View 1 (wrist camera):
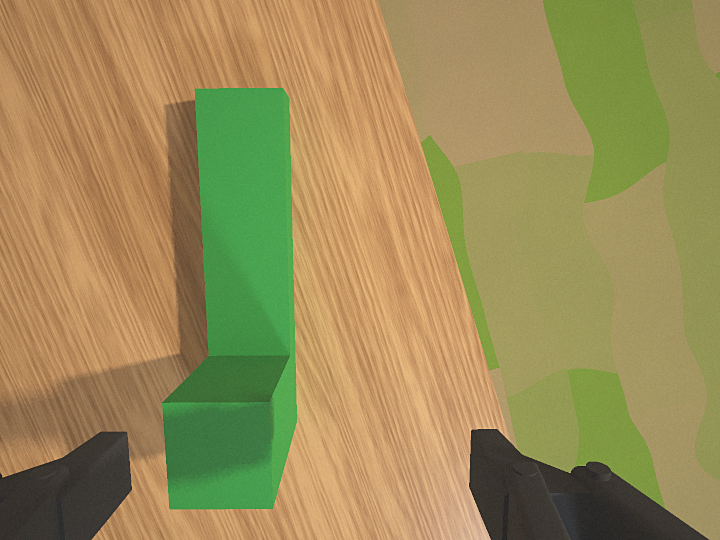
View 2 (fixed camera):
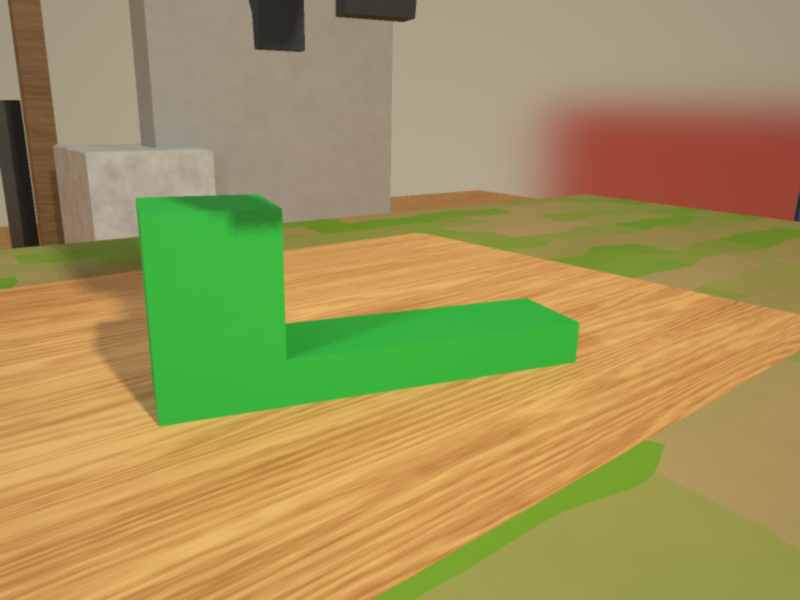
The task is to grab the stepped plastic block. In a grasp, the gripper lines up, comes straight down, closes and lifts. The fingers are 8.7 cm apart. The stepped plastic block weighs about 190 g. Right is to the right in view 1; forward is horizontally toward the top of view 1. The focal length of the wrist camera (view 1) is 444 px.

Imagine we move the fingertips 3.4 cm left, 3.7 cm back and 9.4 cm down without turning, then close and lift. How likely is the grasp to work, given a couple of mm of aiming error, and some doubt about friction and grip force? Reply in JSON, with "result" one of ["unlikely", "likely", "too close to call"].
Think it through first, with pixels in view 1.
Open fingertips: (162, 422) and (345, 421)
Their height above the table: 2.7 cm
Way in: clear.
The fingers overlap it by 4.4 cm from their tips.
Width at the pads: 4.3 cm
Once gripped, the pads press on it about 10° from head-on.
Weight: about 190 g
Center of mass: (245, 331), 4.4 cm horizontally from the middle of where it's gripped
The pads can hold that.
Answer: {"result": "likely"}
